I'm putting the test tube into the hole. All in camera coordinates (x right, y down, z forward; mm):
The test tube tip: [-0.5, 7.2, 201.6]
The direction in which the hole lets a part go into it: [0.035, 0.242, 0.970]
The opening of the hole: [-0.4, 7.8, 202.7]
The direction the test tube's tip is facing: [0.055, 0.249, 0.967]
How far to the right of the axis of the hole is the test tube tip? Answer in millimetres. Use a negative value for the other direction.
-0.1

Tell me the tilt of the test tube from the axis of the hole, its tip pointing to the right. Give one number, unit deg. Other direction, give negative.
1

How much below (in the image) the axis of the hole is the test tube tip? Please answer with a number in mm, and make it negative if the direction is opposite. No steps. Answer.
-0.3
